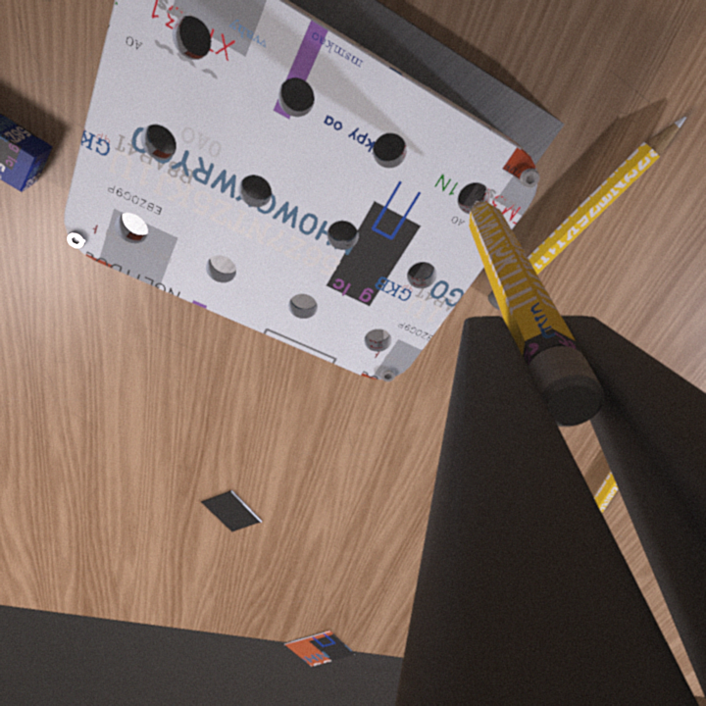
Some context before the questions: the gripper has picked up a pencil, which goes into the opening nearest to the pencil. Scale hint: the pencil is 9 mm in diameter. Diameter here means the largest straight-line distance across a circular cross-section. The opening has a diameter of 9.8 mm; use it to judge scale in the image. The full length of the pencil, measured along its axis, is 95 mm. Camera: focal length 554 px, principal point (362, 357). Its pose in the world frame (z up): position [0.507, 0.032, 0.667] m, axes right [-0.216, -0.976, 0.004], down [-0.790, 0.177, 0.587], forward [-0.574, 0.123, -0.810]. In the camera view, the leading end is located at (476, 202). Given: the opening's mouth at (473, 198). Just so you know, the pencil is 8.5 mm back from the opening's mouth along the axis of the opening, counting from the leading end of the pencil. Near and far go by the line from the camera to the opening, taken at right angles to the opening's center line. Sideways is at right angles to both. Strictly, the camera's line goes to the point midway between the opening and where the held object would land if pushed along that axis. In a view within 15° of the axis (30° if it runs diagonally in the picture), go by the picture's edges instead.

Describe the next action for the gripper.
Swing the pencil's back end 5° farther from the camera, pivoting on its leading end. Move the pencil 2 mm farther from the camera. Then slide it straight in.

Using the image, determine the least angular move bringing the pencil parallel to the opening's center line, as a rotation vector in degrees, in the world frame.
[1, -4, 0]

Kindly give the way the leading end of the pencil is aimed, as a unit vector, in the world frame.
[-0.07, -0.03, -1.00]

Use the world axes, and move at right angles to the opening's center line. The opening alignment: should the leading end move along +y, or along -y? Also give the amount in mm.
0 mm

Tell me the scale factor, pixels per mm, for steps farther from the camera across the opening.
3.1

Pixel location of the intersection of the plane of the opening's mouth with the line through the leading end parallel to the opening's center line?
(472, 192)
